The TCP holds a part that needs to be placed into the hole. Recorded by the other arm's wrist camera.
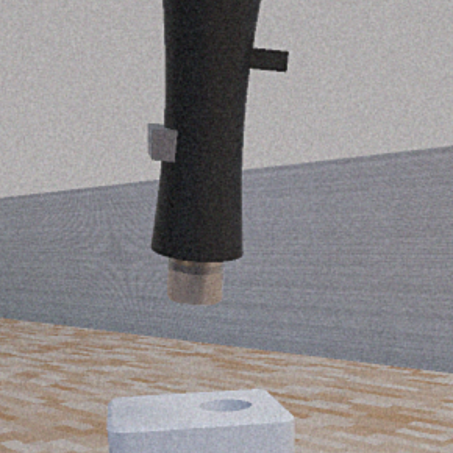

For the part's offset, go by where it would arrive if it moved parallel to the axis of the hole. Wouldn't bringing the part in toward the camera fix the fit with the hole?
No
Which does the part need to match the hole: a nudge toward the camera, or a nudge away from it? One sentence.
It needs a nudge away from the camera.
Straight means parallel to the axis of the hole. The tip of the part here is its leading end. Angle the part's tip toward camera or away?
toward
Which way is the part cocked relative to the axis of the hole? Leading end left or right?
left
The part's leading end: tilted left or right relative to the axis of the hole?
left
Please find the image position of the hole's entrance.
[225, 405]
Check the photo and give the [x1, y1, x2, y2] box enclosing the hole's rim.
[198, 399, 252, 411]
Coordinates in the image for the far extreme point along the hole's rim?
[224, 399]
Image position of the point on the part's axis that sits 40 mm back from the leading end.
[208, 46]
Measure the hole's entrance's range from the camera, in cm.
13.3 cm
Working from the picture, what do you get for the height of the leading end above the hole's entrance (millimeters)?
21.1 mm
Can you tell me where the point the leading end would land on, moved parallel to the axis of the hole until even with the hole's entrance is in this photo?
[198, 410]
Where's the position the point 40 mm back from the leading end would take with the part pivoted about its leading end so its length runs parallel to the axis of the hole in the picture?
[185, 52]
